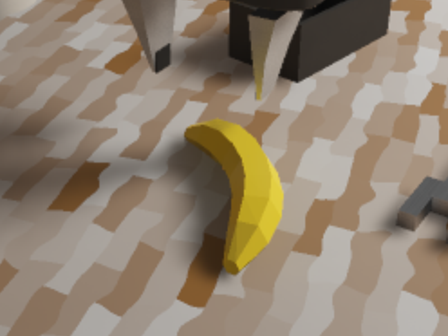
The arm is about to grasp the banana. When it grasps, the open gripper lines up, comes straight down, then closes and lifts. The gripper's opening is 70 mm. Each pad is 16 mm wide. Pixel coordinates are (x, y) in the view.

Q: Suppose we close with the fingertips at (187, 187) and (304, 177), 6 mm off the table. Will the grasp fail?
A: No.
